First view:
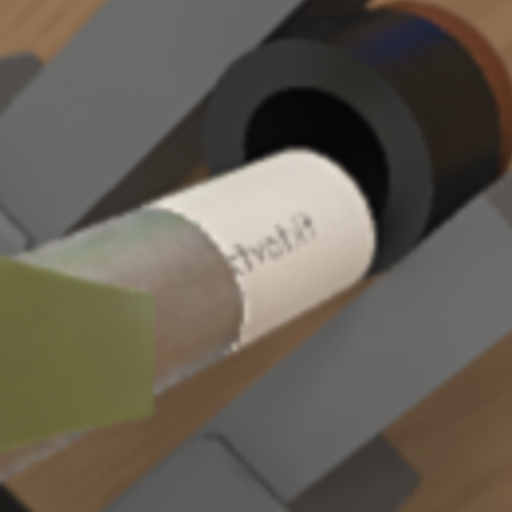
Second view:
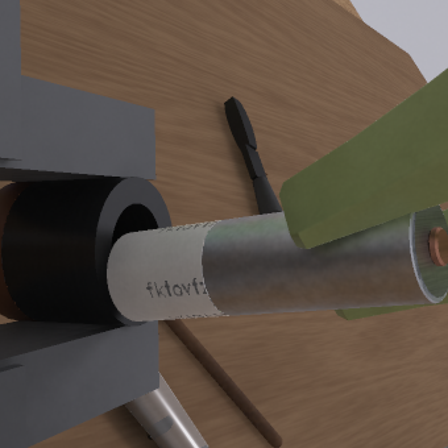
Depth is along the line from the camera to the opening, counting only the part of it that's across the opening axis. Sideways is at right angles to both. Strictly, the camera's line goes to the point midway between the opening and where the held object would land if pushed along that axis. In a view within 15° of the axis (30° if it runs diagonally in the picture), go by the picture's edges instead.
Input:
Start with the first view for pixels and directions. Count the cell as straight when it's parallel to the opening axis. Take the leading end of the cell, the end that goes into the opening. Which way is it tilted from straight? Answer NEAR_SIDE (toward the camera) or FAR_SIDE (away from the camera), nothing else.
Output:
NEAR_SIDE

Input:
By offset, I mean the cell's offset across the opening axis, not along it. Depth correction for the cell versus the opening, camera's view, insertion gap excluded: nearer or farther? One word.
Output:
nearer

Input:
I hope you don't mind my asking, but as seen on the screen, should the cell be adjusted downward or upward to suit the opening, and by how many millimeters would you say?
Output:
Upward, 4.5 mm

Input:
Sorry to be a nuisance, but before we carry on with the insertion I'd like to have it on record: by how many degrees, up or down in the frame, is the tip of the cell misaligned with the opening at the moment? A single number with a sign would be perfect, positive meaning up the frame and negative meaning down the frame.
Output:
-4°

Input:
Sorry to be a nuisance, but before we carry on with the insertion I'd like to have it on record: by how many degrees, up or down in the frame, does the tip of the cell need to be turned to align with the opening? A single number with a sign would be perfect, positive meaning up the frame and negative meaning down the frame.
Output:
+4°
